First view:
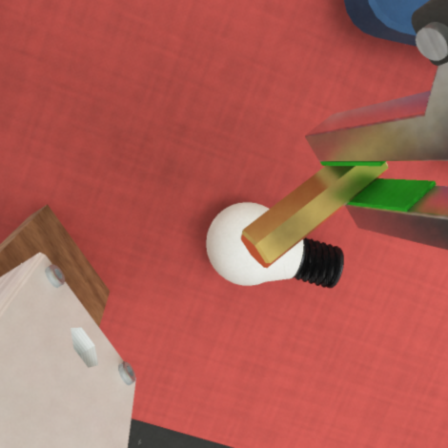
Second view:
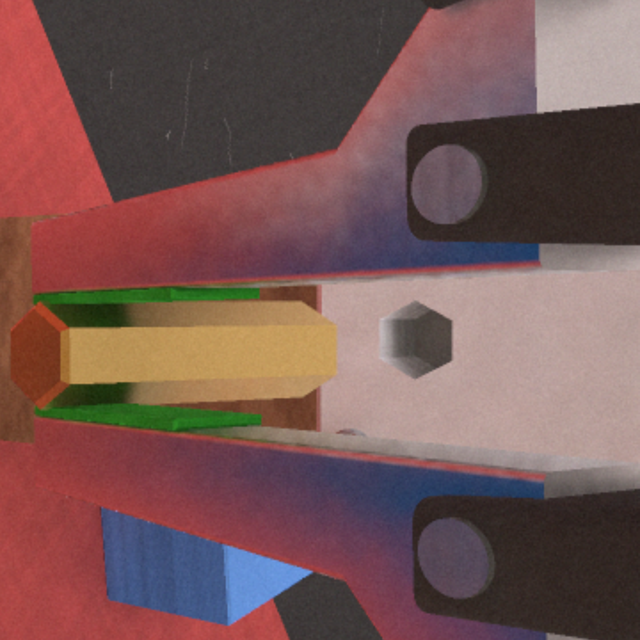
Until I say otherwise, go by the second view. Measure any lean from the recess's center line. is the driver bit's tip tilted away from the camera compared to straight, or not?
no
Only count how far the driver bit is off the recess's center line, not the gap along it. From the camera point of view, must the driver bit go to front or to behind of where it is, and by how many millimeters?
To behind, 5 mm
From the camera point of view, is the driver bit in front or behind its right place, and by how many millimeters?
In front, 5 mm
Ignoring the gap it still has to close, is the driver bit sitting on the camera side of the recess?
Yes
